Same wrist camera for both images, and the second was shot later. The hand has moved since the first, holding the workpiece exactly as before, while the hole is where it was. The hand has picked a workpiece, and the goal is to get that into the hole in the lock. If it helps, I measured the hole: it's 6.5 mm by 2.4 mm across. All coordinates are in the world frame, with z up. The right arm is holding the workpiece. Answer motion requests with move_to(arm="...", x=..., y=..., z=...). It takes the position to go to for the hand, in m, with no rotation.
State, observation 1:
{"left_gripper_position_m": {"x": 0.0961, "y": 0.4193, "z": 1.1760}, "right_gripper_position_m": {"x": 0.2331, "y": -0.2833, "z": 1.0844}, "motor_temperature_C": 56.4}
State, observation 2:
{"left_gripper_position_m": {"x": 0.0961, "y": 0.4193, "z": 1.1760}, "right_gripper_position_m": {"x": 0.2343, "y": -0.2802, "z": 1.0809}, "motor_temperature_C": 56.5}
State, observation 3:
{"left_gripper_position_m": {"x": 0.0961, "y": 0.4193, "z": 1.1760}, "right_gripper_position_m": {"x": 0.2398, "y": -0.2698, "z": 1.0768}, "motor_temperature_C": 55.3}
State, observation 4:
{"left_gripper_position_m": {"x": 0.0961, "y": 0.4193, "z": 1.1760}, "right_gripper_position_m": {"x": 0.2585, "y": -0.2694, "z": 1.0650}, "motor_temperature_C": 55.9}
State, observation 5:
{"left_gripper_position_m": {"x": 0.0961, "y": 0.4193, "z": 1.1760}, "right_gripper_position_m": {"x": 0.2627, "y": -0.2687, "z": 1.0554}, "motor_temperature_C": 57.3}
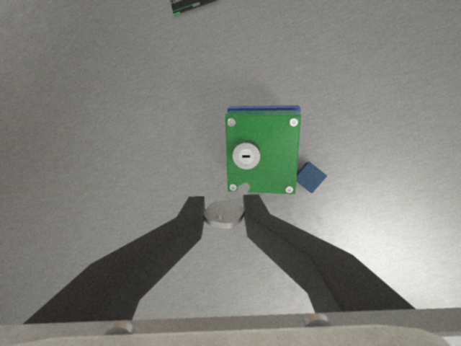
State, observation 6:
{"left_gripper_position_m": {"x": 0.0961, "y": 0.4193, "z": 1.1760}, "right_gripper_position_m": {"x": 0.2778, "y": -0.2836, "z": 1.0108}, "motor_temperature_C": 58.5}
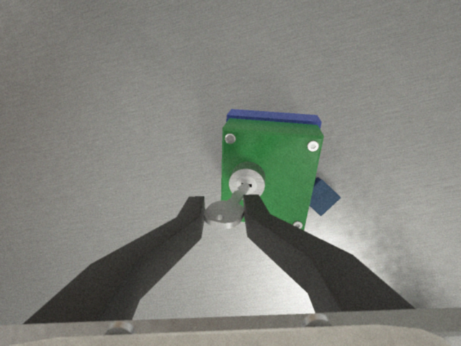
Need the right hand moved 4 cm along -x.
move_to(arm="right", x=0.2378, y=-0.2836, z=1.0108)
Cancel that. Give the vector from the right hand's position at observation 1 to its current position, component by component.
{"x": 0.0447, "y": -0.0003, "z": -0.0736}
